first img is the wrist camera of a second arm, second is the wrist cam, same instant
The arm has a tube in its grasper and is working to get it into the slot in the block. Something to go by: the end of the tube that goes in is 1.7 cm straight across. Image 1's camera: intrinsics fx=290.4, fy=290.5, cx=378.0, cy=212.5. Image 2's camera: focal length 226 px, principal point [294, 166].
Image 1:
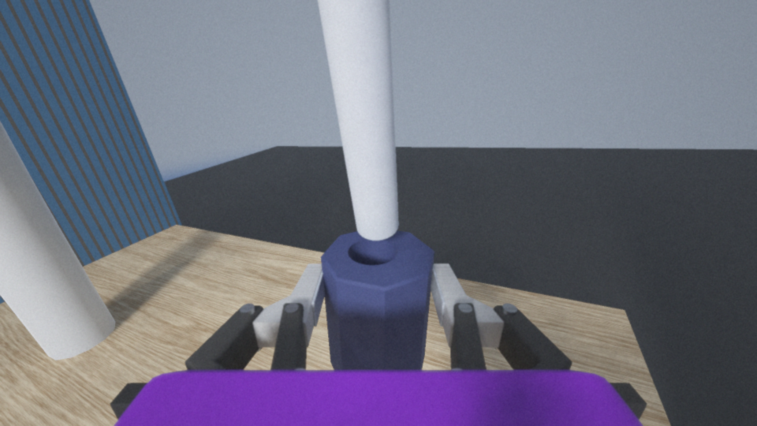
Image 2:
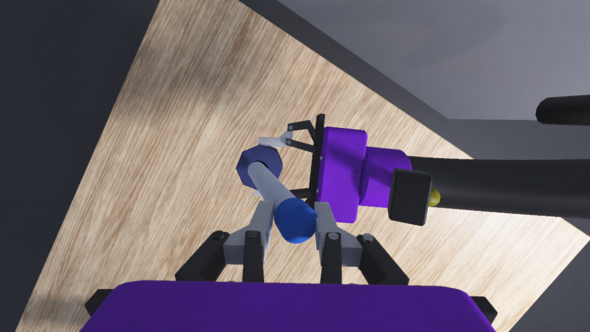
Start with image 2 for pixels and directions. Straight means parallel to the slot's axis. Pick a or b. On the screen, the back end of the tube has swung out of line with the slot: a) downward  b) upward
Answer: a

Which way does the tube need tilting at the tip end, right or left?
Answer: Right

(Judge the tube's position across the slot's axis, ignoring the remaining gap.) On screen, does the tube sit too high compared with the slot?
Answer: Yes

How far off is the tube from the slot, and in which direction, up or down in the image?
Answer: 2.3 mm up
